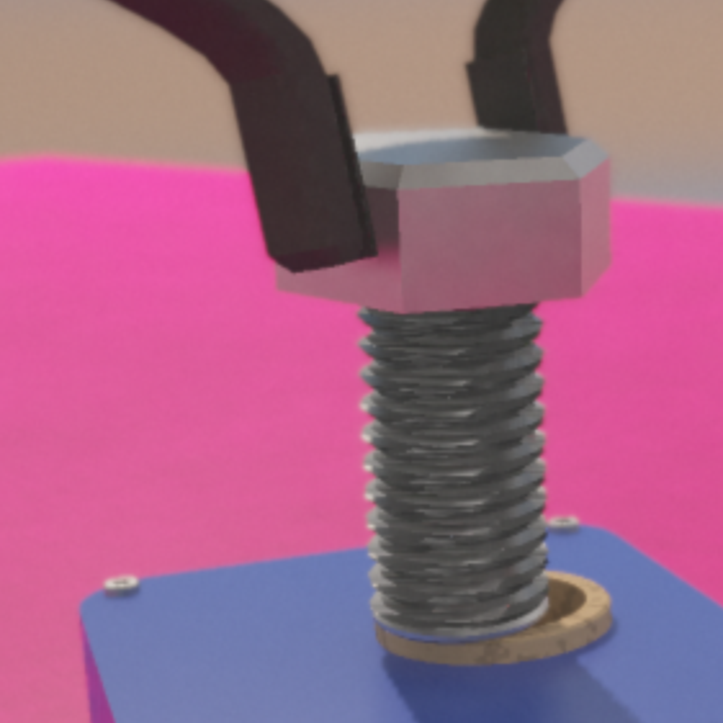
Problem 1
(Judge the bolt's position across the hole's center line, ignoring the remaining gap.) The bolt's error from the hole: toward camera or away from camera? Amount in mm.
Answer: Toward camera, 5 mm.

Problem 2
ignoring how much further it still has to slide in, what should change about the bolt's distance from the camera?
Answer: make it farther

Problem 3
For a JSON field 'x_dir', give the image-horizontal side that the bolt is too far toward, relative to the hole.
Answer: left

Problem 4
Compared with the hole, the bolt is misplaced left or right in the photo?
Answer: Left

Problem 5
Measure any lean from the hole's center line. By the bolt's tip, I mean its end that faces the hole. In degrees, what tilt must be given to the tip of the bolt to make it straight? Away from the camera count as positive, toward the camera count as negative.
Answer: -3°

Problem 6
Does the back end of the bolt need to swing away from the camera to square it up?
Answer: Yes
